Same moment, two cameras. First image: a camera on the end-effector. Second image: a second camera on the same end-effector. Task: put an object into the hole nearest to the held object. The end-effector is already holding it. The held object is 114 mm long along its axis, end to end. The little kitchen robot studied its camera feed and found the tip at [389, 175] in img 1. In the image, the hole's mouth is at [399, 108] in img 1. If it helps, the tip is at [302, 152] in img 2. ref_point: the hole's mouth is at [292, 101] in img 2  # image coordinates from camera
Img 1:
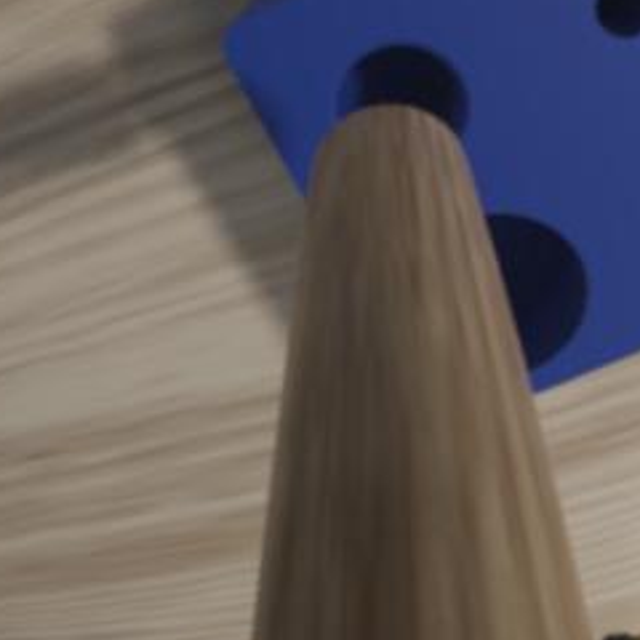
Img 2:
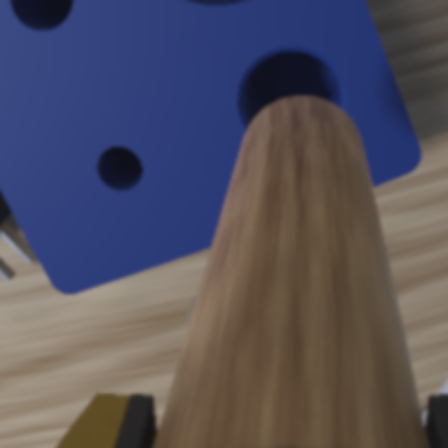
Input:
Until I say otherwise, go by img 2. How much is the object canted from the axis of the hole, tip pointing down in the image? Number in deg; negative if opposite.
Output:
+1

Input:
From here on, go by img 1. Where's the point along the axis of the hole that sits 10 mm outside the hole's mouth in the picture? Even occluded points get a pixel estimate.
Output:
[400, 124]

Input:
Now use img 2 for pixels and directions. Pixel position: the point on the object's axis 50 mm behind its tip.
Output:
[299, 251]

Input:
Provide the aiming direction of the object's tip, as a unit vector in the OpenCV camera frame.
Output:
[0.03, -0.22, 0.97]

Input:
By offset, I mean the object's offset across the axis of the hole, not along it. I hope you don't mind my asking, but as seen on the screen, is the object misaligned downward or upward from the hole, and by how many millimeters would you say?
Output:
Downward, 1.3 mm

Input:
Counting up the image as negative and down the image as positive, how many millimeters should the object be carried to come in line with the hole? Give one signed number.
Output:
-1.3 mm

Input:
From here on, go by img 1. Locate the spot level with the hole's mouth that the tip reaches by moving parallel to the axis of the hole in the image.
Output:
[386, 103]

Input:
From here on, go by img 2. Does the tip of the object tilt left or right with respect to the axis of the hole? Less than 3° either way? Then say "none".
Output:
none

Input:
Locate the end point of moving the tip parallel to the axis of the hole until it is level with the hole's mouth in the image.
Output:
[301, 106]

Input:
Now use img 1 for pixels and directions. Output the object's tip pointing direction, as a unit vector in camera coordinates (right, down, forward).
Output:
[0.01, -0.41, 0.91]

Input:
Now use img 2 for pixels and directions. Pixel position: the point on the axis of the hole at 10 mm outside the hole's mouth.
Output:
[292, 111]

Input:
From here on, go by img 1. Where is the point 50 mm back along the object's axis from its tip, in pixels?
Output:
[401, 343]

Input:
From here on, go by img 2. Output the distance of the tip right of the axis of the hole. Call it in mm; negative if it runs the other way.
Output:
+2.6

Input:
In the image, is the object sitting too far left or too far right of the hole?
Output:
Right

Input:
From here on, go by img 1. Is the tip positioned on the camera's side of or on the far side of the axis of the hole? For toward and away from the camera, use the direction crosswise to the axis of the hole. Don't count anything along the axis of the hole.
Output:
camera's side

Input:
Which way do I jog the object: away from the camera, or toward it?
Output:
away
